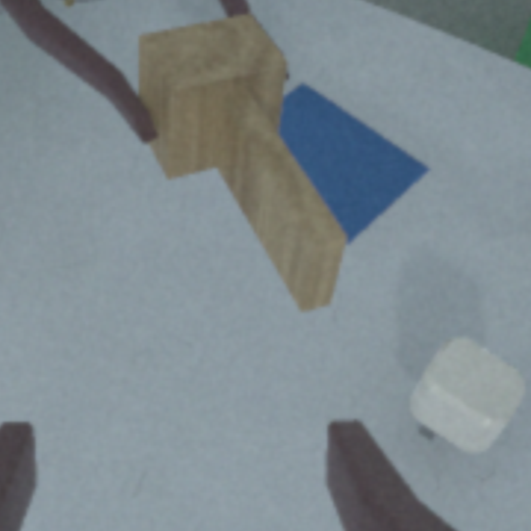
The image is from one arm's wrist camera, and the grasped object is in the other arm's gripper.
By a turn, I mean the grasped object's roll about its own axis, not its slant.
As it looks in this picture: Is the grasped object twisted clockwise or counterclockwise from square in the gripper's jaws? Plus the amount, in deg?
14° clockwise
